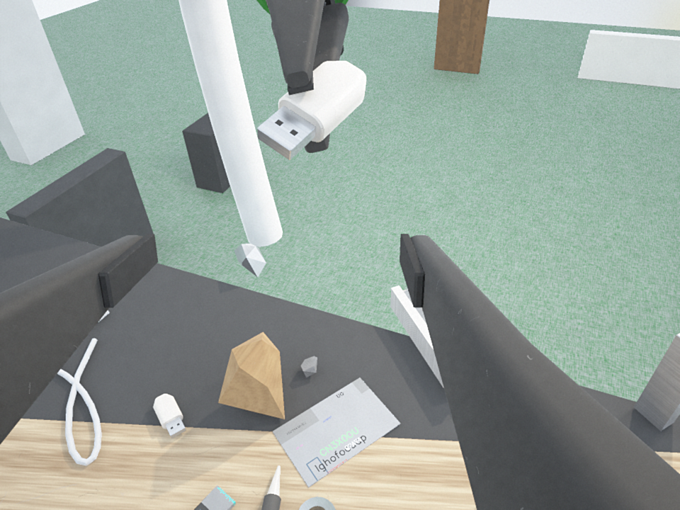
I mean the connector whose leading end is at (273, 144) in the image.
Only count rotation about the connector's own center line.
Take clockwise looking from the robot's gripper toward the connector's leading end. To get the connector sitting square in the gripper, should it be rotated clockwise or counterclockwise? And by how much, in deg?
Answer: 26° clockwise
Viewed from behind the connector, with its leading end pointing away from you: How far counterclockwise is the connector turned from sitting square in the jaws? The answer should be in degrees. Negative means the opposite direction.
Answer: 26
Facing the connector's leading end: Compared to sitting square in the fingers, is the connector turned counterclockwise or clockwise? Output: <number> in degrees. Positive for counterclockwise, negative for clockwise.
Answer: -26
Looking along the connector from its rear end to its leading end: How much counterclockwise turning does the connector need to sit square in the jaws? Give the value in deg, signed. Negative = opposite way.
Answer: -26
